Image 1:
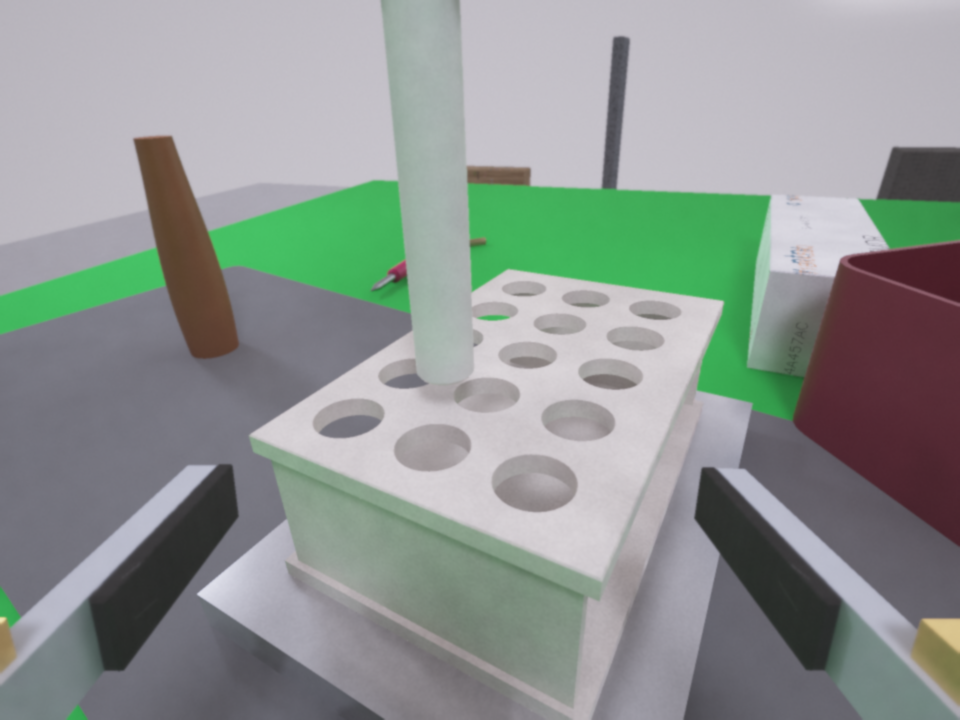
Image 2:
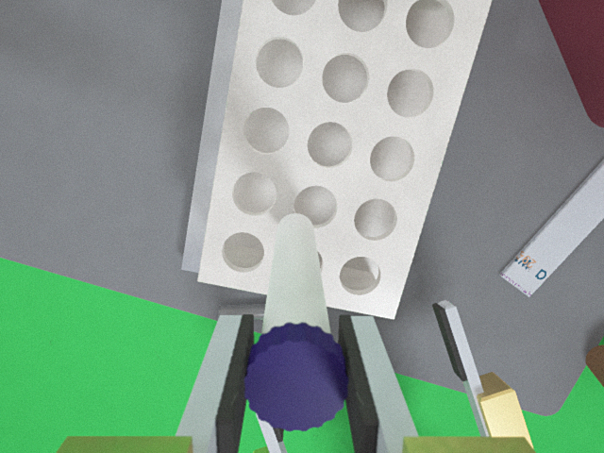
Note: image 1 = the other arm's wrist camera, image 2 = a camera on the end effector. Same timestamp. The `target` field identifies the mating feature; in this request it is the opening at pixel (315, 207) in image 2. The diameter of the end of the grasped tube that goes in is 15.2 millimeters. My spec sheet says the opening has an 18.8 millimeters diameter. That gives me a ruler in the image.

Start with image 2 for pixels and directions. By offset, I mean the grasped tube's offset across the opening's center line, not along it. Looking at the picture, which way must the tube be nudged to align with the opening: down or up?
Up

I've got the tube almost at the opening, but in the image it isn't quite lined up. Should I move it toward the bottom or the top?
top

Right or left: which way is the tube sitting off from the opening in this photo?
left
